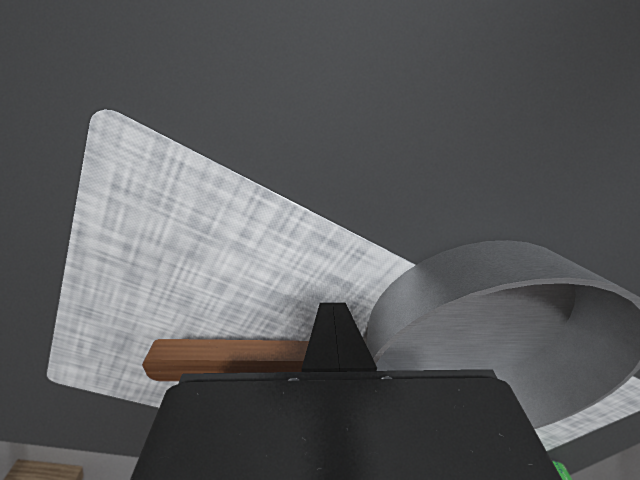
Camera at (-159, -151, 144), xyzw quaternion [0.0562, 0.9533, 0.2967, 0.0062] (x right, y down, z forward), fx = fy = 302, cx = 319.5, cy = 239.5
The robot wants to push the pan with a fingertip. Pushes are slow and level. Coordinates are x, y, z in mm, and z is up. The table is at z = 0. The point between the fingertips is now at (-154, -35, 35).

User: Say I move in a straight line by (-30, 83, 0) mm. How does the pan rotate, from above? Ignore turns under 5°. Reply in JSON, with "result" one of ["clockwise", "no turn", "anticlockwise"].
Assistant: {"result": "anticlockwise"}
